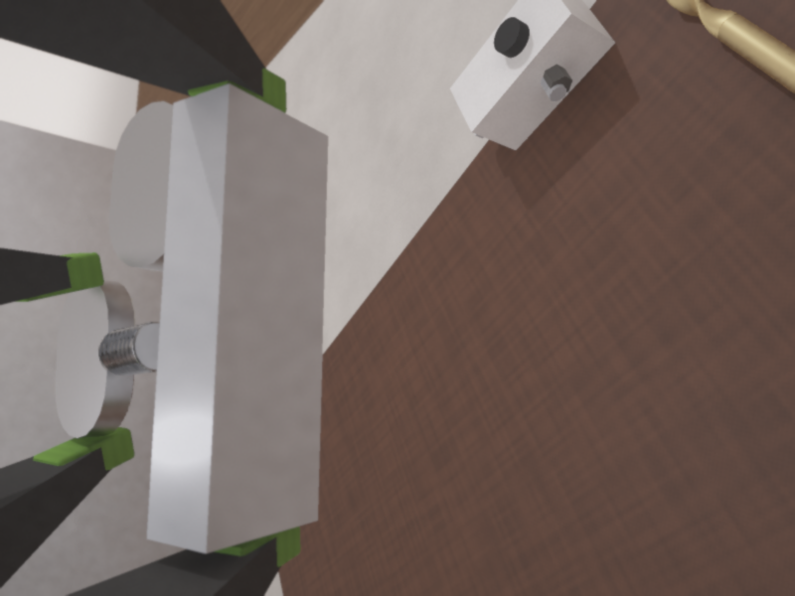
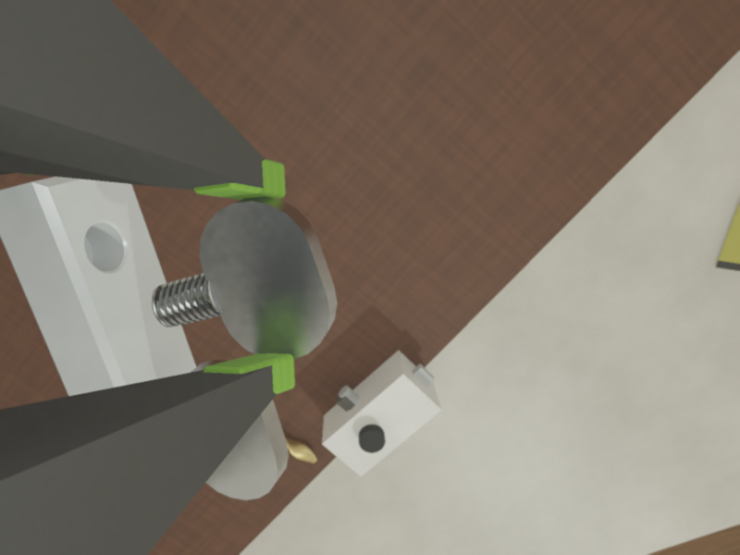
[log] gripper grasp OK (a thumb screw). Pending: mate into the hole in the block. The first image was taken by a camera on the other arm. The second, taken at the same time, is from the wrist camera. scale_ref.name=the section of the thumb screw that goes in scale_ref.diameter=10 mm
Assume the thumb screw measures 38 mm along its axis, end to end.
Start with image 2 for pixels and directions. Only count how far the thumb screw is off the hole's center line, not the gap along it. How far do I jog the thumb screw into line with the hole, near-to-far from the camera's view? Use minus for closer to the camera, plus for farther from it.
-2.0 mm

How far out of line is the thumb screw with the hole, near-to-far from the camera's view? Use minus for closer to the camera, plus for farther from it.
+2.0 mm

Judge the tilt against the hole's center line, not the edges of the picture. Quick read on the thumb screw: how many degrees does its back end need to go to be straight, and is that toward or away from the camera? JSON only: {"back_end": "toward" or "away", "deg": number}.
{"back_end": "toward", "deg": 6}

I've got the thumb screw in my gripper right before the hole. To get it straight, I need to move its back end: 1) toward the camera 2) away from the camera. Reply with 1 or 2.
1

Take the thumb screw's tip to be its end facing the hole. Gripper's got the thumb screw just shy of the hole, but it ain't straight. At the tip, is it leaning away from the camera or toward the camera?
Toward

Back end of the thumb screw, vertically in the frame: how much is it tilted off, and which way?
5°, up

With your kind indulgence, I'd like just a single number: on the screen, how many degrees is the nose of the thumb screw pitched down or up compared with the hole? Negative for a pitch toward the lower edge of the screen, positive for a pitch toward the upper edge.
-5°

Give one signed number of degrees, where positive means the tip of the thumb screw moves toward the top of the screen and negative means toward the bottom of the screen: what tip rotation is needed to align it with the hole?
5

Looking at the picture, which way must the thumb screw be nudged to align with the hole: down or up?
Up
